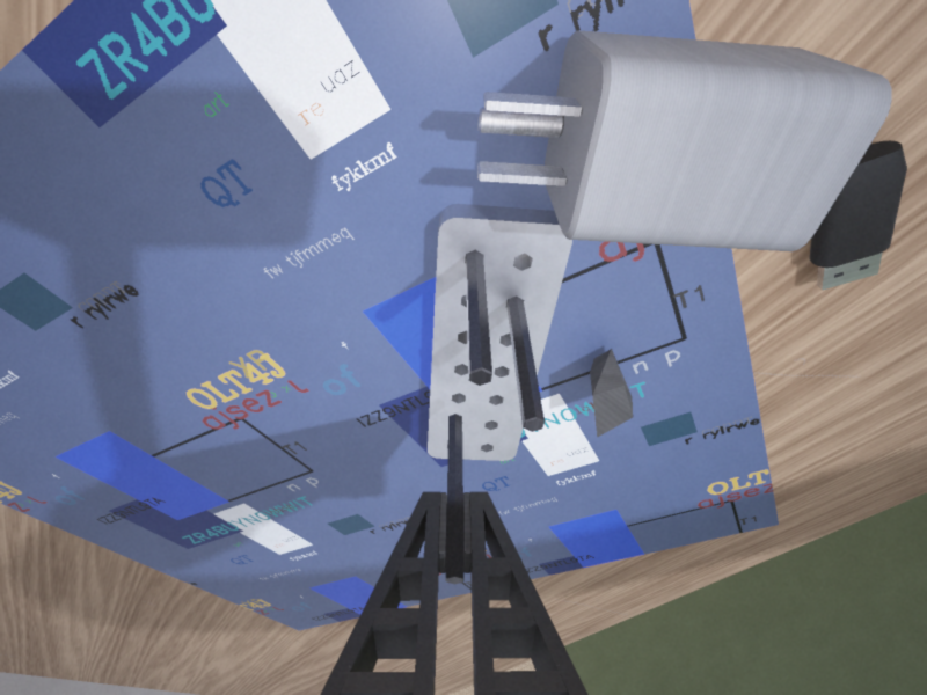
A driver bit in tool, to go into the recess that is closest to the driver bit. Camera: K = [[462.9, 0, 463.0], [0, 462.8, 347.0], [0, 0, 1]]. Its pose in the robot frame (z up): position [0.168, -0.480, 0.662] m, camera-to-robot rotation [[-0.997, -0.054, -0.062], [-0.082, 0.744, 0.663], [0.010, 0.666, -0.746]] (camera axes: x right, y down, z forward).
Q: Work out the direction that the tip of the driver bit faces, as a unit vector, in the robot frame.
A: [0.00, 0.00, -1.00]

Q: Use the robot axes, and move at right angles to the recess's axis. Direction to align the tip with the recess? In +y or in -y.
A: +y

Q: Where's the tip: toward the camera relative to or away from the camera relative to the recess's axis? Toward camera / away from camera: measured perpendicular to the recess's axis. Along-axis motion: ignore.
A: Toward

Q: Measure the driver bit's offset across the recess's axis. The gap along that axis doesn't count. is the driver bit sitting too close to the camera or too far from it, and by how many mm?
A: too close to the camera, 3.2 mm

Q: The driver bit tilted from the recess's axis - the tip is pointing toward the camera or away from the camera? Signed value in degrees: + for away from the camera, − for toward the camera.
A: 0.0

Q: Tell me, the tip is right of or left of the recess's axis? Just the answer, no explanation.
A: Left

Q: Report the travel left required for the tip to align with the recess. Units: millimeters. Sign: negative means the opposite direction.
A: -1.1

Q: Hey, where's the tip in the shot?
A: (455, 417)

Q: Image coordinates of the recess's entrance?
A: (458, 398)

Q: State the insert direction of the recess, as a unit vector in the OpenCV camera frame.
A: [-0.01, -0.67, 0.75]

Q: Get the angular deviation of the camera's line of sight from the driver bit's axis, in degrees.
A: 50.4

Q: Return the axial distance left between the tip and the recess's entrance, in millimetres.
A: 11.2

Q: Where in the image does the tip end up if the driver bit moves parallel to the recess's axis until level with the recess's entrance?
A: (455, 392)
